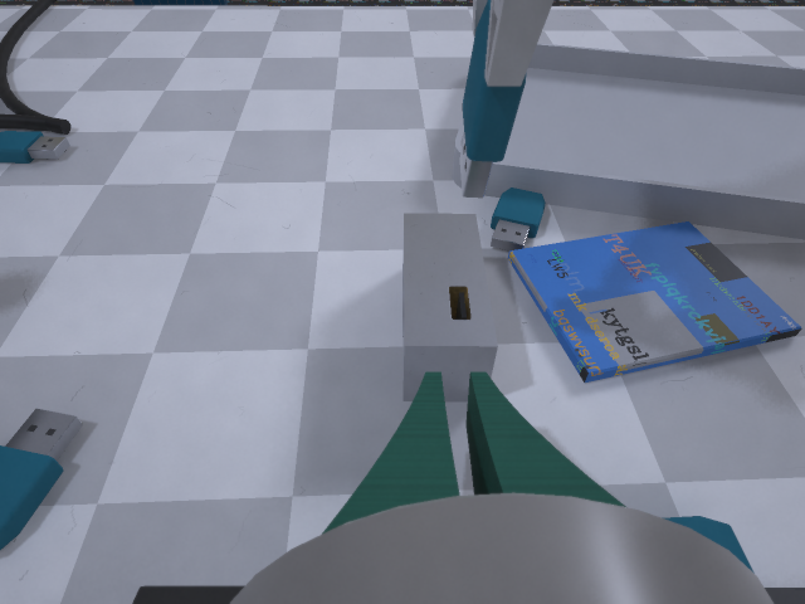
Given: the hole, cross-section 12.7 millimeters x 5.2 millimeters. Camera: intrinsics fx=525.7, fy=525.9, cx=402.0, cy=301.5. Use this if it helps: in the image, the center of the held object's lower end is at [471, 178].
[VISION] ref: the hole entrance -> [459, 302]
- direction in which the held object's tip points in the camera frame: [-0.07, 0.56, 0.83]
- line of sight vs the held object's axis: 48°
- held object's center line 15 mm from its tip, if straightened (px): [479, 112]
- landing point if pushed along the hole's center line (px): [455, 304]

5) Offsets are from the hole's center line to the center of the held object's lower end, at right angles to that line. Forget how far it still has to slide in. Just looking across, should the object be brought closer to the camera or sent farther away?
farther away

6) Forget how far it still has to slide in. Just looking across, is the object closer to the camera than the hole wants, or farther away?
closer

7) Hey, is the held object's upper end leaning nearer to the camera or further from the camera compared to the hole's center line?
nearer

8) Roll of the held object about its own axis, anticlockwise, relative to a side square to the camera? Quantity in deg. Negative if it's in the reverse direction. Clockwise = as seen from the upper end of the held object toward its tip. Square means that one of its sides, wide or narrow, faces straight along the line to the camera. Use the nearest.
13

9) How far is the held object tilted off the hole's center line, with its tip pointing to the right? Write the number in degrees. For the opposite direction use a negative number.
-5

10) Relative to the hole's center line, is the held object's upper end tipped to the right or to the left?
right
